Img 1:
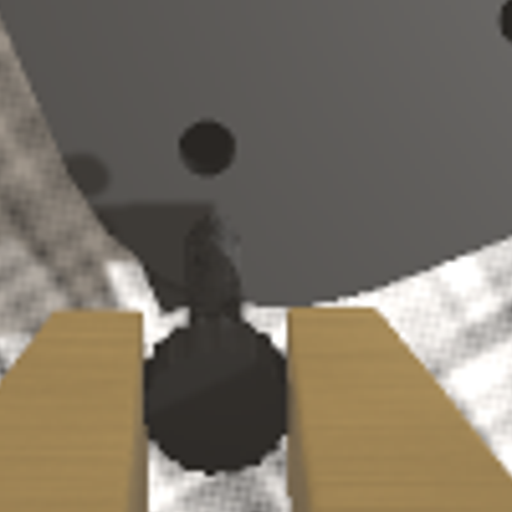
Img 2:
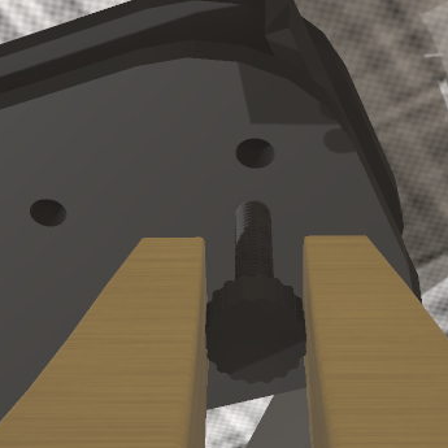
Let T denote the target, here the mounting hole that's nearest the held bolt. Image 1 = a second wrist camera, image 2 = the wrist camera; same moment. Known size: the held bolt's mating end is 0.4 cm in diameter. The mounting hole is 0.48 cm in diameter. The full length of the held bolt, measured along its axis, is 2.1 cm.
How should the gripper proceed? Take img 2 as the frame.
Tilt the held bolt's rear end 11.6° to the far side, pivoting on its tip. Shift the held bolt 2.9 mm to the far side. Then slide it straight in.

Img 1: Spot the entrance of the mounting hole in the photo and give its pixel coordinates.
[207, 148]

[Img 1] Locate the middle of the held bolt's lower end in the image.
[213, 236]

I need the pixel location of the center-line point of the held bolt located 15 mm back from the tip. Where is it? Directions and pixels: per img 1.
[215, 355]

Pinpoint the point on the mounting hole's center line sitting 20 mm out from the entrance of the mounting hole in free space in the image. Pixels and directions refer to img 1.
[217, 228]

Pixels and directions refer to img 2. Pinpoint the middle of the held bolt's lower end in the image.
[253, 214]

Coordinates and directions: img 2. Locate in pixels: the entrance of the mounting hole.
[255, 153]

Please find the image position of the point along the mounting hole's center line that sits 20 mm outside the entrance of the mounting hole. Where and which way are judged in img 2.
[251, 278]

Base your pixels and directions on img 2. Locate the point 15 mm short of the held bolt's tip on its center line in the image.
[254, 300]

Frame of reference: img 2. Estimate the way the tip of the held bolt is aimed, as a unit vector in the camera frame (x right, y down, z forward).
[0.03, -0.35, 0.94]

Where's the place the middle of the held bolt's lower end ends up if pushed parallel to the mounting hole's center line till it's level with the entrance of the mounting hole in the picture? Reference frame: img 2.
[255, 135]

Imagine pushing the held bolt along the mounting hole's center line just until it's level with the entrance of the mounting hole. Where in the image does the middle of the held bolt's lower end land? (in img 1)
[206, 182]

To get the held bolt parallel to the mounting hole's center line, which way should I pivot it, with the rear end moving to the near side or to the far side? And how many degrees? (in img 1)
11.2° to the near side

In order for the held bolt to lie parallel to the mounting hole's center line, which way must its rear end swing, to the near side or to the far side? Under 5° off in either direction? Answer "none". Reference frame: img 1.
near side

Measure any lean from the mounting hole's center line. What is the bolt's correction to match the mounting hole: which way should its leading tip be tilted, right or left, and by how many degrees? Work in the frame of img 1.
Left, 3.2 degrees

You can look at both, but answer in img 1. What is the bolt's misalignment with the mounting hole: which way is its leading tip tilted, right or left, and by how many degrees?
Right, 3.2 degrees

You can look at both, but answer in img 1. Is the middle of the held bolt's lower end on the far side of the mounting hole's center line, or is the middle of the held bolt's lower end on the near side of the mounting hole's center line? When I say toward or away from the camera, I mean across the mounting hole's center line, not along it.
far side
